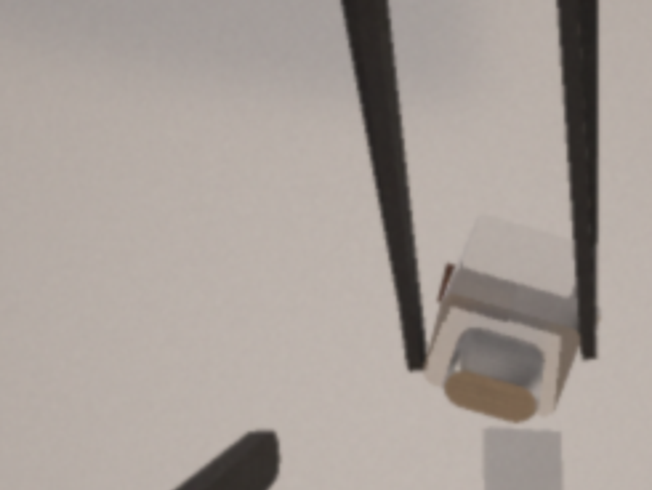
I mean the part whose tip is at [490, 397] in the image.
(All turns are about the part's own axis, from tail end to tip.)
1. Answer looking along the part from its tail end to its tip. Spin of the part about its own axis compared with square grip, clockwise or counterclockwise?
counterclockwise
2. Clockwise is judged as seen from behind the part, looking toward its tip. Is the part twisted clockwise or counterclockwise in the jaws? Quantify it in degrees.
23° counterclockwise
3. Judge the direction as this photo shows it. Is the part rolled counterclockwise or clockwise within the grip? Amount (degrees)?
23° clockwise
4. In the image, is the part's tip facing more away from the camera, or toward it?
toward
